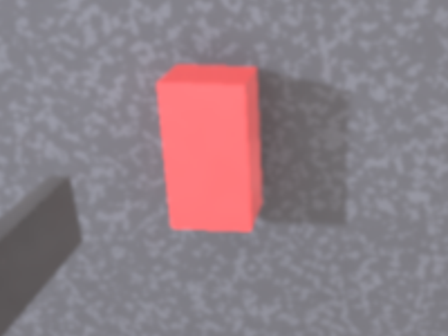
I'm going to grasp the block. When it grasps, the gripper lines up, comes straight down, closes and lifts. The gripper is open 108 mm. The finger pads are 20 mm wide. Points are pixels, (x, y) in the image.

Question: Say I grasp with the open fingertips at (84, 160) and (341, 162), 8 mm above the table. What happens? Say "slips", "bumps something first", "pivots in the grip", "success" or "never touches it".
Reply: success
